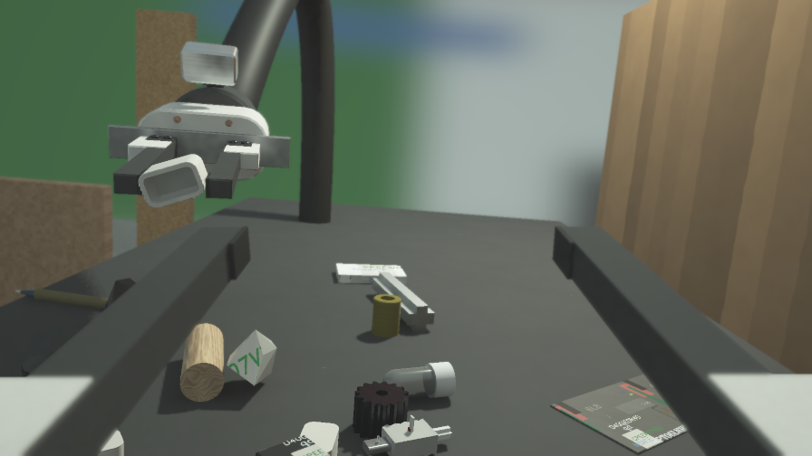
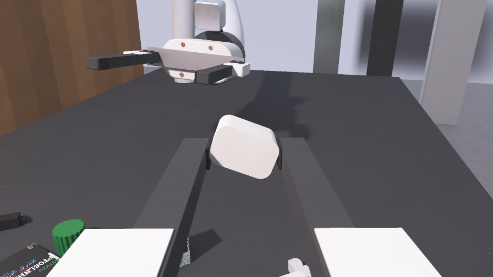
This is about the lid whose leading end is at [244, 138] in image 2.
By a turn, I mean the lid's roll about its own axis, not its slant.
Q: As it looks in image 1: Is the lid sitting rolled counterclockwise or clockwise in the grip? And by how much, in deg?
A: 20° counterclockwise
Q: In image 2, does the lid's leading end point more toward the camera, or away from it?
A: Away
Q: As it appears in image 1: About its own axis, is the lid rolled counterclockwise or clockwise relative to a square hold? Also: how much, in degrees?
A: 20° counterclockwise
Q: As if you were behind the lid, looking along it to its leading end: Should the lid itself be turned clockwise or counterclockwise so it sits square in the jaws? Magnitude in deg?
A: 20° counterclockwise
